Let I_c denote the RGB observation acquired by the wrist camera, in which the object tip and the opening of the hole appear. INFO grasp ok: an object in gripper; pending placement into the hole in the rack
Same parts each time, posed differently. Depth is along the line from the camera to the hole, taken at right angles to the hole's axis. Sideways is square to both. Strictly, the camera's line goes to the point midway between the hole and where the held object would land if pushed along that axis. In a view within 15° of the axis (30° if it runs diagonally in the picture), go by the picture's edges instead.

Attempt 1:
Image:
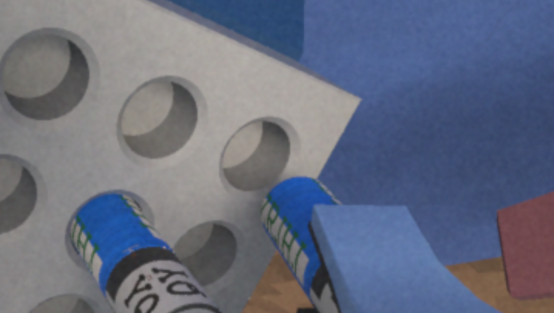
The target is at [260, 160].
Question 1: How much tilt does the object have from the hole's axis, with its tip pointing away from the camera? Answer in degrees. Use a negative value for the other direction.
14
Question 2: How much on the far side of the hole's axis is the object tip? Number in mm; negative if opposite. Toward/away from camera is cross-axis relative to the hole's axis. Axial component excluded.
8.3
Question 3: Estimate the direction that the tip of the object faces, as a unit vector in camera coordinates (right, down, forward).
[-0.12, -0.40, 0.91]

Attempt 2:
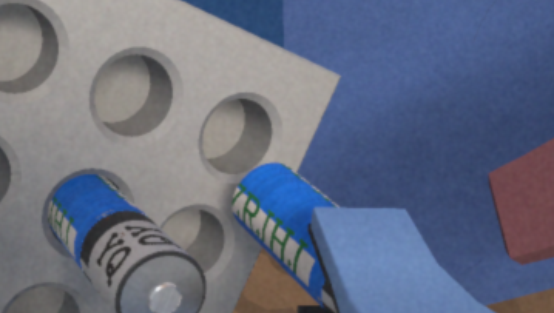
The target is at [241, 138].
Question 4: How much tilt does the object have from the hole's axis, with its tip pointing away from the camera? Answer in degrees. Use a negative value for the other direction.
-5
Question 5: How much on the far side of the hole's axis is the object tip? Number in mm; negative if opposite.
7.1
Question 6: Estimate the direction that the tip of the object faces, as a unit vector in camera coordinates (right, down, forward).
[-0.36, -0.47, 0.81]
